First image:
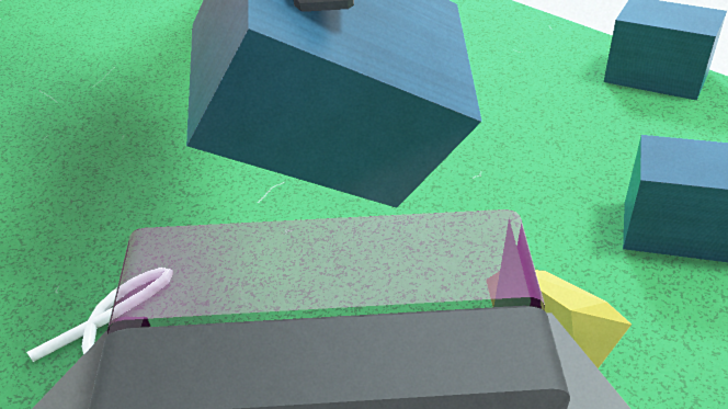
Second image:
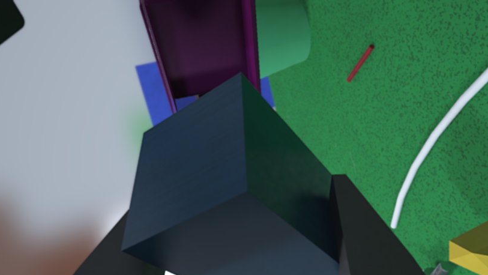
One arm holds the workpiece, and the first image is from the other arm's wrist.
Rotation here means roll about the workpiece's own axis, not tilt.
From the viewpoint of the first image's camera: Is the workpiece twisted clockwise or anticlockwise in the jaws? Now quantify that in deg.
clockwise, 31.3 deg
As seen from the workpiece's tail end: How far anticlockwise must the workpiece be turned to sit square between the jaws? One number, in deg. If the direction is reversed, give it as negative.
-31.3
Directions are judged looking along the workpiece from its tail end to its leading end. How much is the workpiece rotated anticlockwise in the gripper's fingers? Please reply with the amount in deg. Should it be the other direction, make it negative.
31.3
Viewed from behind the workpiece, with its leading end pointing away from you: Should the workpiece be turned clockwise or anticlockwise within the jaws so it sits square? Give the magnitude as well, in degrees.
clockwise, 31.3 deg
